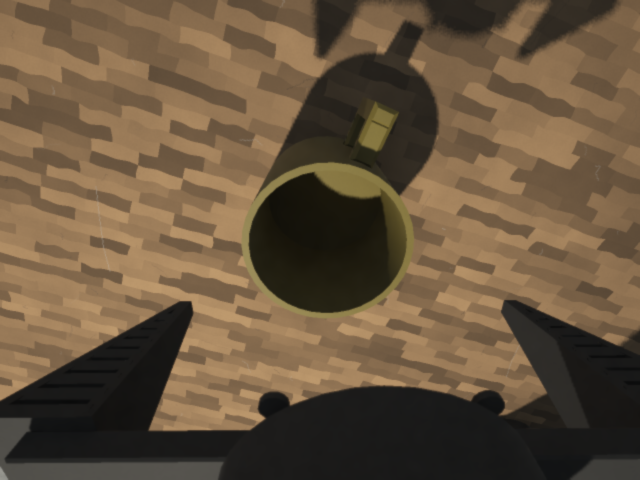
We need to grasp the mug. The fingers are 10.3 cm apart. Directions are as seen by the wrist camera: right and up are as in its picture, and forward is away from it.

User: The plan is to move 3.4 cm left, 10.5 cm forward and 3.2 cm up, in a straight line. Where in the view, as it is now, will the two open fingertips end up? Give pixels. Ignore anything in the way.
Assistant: (199, 224) and (361, 224)

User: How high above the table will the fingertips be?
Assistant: 3.0 cm

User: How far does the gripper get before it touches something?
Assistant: About 6.3 cm

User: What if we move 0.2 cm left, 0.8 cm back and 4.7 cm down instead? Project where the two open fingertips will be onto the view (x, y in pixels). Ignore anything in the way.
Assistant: (178, 462) and (510, 460)

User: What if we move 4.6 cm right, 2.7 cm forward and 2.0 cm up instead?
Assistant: (328, 245) and (578, 244)

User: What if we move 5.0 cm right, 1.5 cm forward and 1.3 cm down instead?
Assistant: (341, 333) and (614, 332)

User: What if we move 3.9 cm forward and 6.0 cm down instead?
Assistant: (224, 425) and (456, 423)
